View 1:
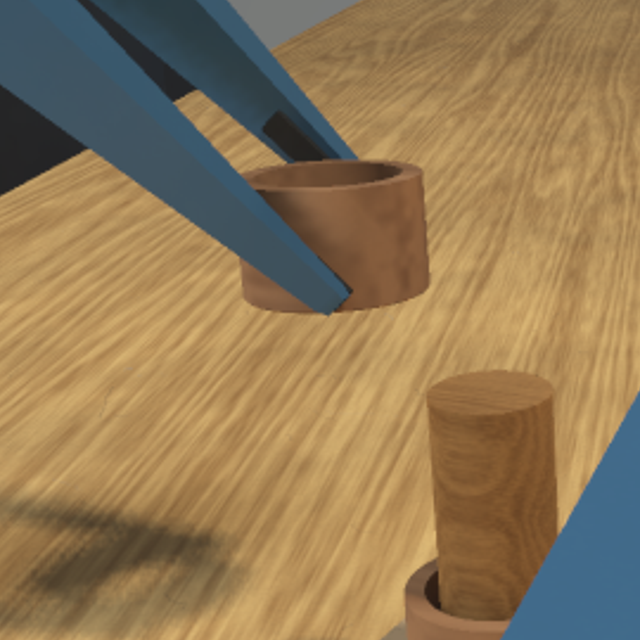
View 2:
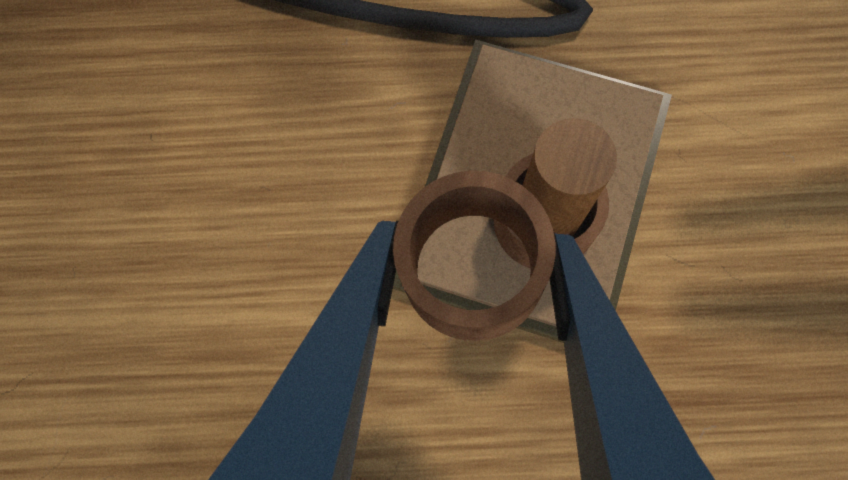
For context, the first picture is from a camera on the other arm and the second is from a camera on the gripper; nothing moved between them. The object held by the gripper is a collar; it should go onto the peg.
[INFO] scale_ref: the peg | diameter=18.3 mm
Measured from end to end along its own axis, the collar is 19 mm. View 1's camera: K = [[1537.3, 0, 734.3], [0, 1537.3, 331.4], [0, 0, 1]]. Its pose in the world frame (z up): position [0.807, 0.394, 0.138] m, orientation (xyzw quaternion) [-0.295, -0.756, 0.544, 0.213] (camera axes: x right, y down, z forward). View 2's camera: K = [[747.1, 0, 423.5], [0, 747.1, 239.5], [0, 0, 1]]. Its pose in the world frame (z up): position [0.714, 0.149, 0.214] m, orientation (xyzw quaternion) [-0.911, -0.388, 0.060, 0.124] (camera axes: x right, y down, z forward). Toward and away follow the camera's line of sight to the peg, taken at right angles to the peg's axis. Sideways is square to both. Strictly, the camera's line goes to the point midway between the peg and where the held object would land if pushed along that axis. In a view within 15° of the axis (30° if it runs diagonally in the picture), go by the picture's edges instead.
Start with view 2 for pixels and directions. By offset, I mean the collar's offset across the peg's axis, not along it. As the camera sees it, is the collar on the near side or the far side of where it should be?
the near side

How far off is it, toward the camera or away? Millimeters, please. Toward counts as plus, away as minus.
+34.8 mm
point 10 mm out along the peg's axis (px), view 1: (486, 326)
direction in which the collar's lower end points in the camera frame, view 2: [0.06, 0.26, 0.96]

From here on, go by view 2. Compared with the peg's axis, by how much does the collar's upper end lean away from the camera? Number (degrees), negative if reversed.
-2

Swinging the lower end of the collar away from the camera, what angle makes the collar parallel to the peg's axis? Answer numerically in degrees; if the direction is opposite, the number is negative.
-2

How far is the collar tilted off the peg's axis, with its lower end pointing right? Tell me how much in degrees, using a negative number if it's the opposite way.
2

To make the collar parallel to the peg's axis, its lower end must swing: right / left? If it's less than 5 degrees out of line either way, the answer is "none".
none
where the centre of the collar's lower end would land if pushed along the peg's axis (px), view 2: (471, 278)
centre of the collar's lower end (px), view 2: (473, 269)
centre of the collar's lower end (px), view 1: (338, 290)
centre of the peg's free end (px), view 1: (490, 391)
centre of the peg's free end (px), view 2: (575, 155)
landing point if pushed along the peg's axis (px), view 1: (342, 338)
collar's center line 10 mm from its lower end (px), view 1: (333, 229)
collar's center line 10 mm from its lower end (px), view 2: (473, 258)
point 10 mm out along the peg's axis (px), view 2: (584, 137)
